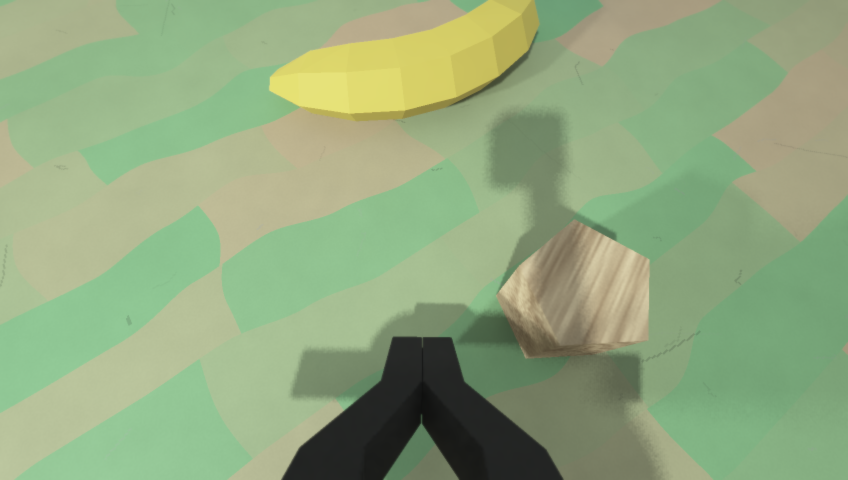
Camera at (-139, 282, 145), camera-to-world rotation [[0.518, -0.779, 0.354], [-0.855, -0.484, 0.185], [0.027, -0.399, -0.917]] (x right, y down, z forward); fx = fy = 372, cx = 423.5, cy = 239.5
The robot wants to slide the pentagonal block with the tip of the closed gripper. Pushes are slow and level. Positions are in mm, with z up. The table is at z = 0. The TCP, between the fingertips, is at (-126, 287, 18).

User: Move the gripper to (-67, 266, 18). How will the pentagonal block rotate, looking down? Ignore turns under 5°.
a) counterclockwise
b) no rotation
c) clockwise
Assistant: c

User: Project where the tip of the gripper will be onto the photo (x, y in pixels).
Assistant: (550, 246)

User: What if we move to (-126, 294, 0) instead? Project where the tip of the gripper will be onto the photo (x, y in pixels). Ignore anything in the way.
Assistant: (402, 351)

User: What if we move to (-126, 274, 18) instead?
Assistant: (456, 379)

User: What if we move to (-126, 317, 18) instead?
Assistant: (345, 309)
